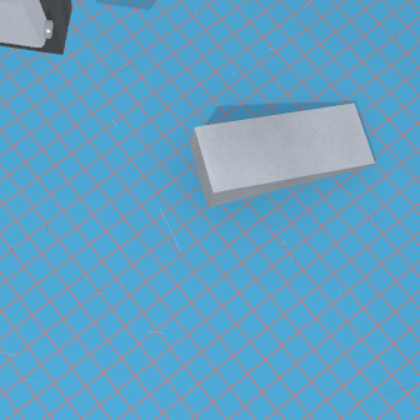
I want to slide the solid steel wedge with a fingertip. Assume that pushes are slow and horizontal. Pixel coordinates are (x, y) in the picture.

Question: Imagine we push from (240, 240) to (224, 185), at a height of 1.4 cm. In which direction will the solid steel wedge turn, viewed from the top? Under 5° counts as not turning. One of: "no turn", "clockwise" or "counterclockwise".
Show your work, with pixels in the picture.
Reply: In the picture, it goes mostly up.
The center of mass is at (263, 155). Projected to the push's height, it's at (266, 150).
The push's line passes left of the center of mass.
Pushing up, left of the center of mass, turns it clockwise.
Answer: clockwise
